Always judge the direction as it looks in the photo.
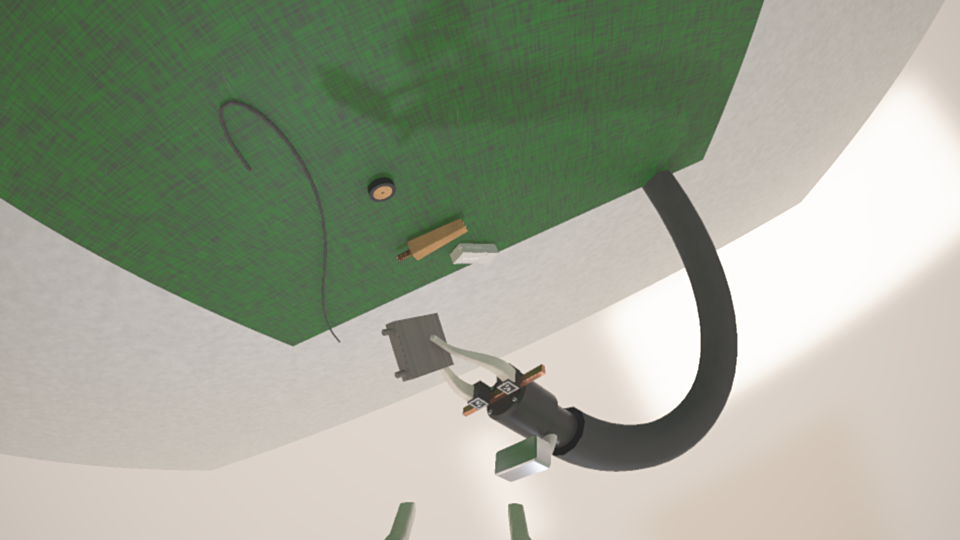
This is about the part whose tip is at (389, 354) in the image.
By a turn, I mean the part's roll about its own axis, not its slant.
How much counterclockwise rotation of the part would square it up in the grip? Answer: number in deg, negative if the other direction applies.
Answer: 13
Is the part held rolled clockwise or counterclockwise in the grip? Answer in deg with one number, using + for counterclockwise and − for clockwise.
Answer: -13
